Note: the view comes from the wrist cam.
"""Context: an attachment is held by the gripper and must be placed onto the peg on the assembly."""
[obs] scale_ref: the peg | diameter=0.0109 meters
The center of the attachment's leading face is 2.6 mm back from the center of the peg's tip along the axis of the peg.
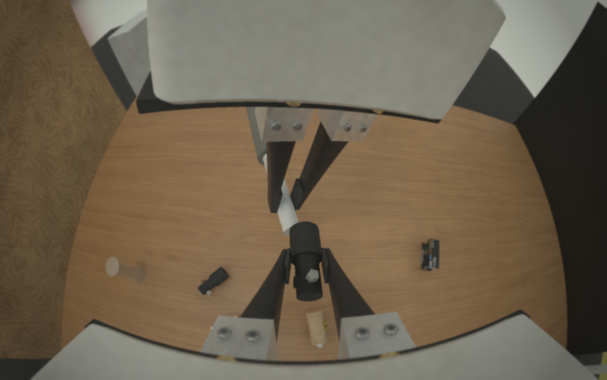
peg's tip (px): (292, 230)
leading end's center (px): (304, 230)
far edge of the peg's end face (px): (293, 234)
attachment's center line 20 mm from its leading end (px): (306, 259)
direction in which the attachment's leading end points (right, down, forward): [-0.06, -0.68, 0.73]
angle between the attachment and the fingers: 35 degrees
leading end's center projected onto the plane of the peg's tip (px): (302, 226)

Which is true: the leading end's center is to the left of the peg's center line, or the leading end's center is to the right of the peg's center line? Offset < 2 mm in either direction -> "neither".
right

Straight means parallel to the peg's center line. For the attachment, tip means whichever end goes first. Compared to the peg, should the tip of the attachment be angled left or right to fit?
Left.

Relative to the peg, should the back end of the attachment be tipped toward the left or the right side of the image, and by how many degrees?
Toward the right side, 12 degrees

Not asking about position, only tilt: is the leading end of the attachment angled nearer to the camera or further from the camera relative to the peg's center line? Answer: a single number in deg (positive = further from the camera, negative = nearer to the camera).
13

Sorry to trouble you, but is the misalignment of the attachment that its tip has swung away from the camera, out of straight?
Yes
